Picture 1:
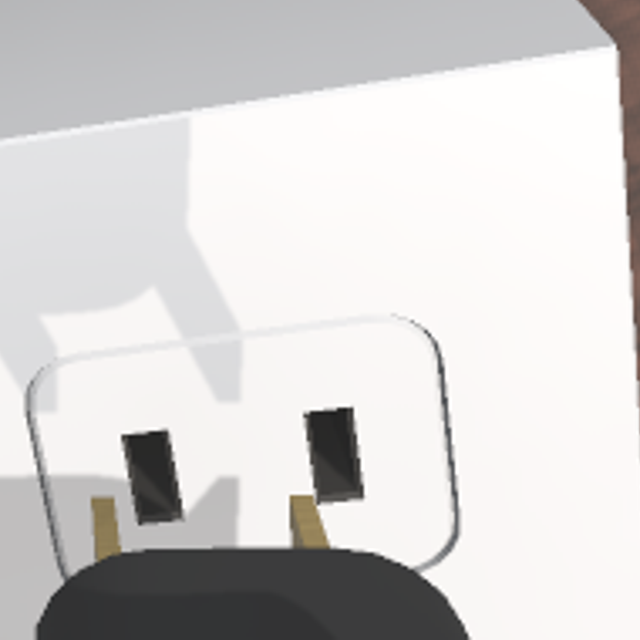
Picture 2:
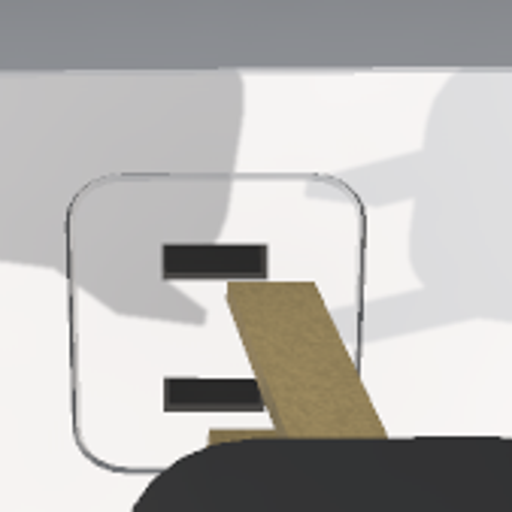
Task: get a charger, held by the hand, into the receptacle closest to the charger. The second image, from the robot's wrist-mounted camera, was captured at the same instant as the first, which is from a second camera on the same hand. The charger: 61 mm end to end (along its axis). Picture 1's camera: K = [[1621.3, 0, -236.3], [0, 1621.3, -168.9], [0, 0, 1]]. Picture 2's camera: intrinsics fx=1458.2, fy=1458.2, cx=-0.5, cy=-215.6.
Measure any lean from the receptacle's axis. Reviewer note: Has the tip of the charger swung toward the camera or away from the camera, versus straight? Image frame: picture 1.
The tip has swung 8° away from the camera.
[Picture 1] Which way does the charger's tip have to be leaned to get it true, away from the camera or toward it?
Toward
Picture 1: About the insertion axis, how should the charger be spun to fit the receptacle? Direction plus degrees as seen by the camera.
CCW 6°
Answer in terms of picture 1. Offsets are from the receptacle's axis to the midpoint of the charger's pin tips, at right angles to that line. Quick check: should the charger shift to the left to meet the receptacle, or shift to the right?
It should shift to the right.
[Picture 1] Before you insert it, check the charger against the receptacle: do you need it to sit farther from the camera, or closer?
Farther
